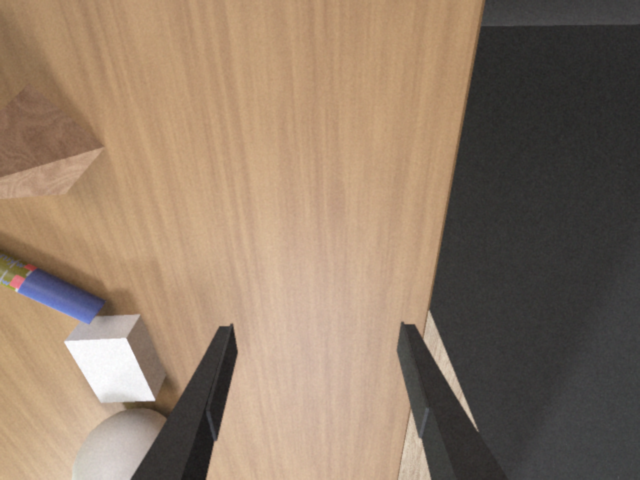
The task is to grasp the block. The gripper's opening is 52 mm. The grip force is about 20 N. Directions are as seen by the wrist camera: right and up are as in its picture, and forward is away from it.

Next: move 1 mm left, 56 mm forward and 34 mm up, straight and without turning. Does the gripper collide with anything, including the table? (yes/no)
no
